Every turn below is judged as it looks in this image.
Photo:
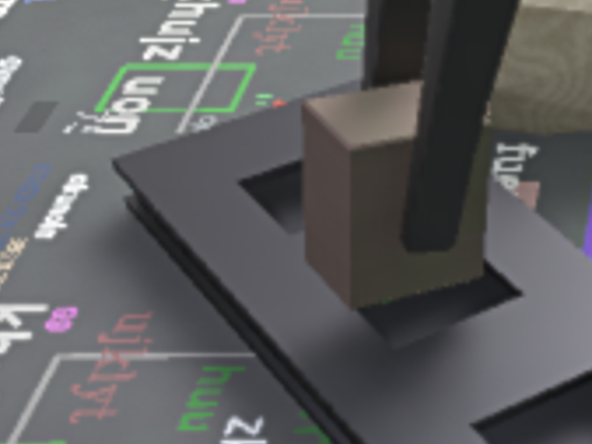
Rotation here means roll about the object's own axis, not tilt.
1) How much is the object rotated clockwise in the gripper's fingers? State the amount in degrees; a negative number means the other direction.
-7
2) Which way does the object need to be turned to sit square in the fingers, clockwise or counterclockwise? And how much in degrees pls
Clockwise, 7°
